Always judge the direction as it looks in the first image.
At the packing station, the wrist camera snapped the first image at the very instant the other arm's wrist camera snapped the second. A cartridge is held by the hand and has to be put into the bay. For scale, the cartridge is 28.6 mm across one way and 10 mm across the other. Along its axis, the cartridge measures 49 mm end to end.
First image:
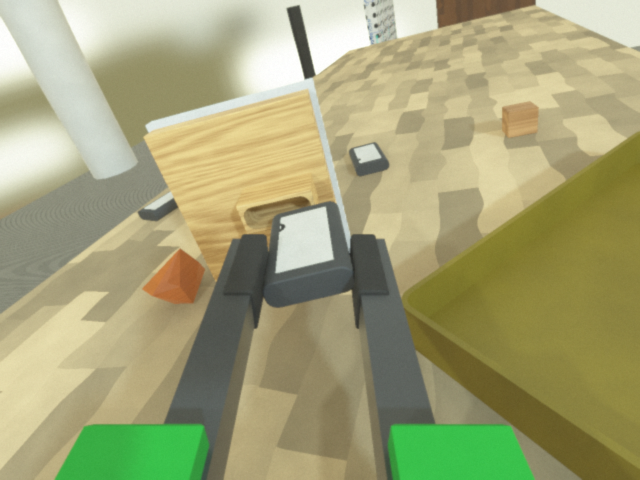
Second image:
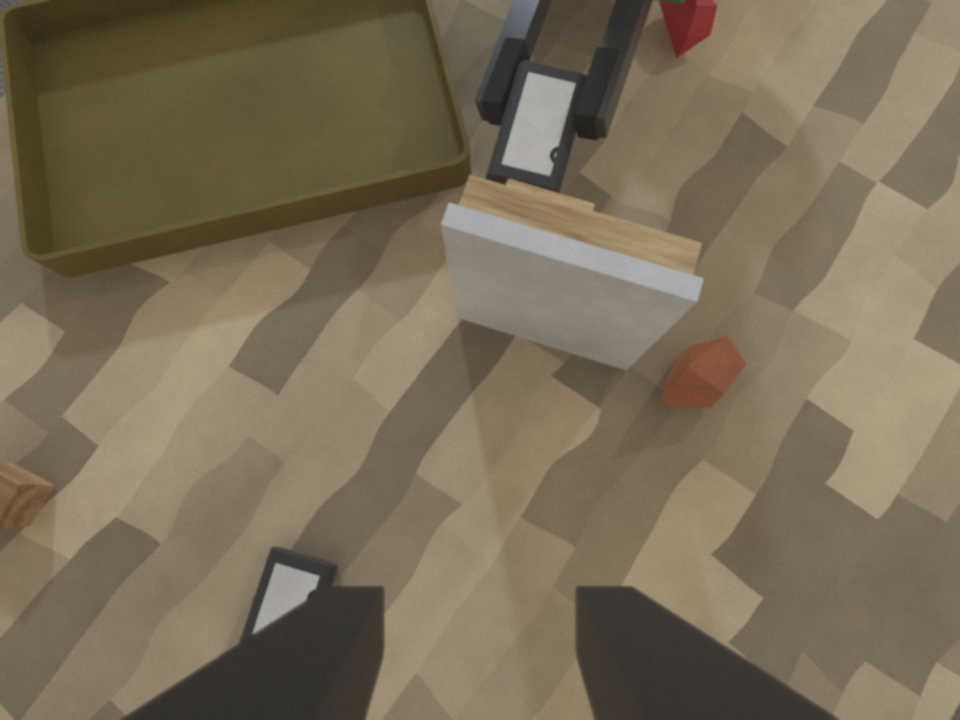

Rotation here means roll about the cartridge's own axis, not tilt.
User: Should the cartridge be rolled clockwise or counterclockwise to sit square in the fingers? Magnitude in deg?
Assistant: 14.2 degrees clockwise
